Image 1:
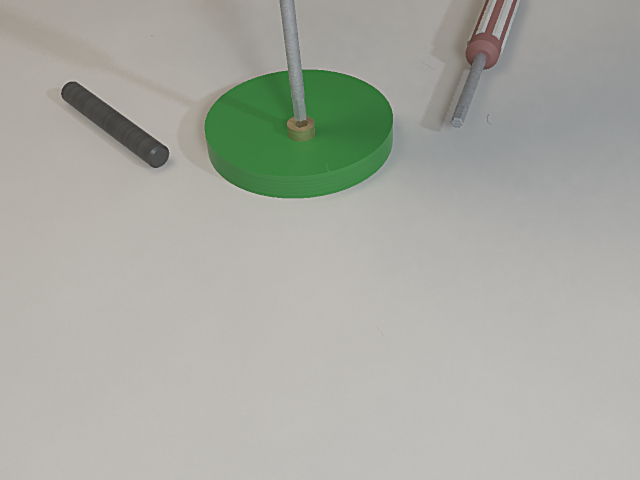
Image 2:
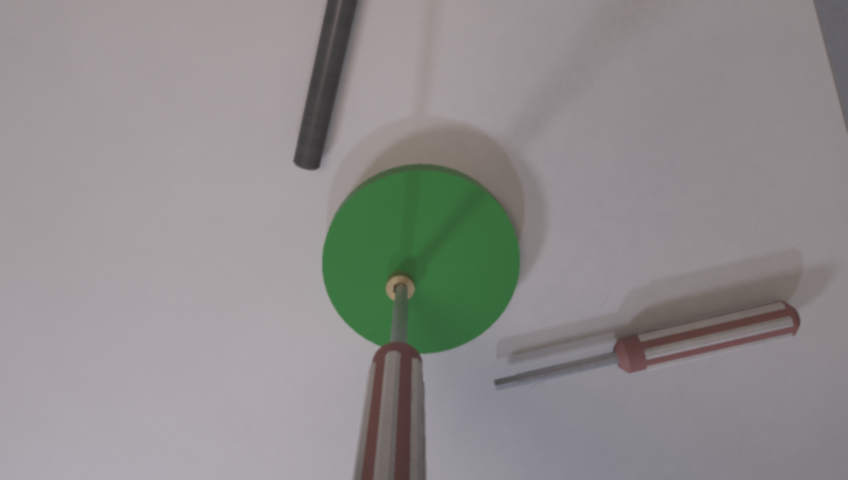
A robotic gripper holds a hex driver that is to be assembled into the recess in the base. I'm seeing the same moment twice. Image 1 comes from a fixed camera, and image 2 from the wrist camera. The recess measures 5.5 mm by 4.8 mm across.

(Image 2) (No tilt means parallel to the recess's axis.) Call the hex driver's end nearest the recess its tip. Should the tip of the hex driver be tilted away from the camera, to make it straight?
No
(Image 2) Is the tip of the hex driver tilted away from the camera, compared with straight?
Yes
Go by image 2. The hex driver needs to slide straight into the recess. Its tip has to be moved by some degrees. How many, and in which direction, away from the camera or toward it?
2 degrees, toward the camera.
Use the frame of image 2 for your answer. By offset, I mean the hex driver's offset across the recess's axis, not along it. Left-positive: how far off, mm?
-0.6 mm
